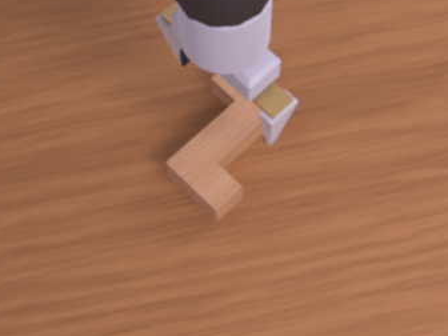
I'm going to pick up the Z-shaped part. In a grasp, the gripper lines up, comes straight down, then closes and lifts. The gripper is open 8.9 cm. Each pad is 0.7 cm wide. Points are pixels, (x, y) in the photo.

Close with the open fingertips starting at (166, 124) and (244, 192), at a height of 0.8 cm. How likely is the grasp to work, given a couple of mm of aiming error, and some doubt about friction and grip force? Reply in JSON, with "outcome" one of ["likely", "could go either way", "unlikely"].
{"outcome": "could go either way"}
